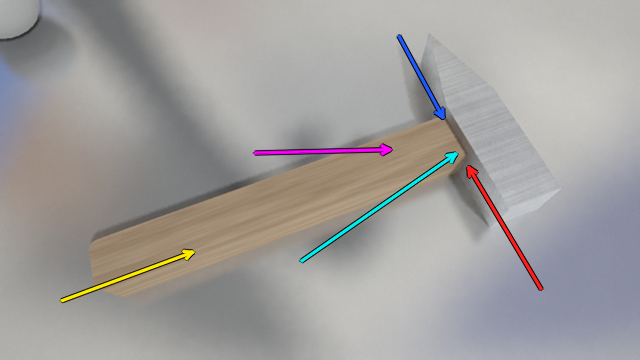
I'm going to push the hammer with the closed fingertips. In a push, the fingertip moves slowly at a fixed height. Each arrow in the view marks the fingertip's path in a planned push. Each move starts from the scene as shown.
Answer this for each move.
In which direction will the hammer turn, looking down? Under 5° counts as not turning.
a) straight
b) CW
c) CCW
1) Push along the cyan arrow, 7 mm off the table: b
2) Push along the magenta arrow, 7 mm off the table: c
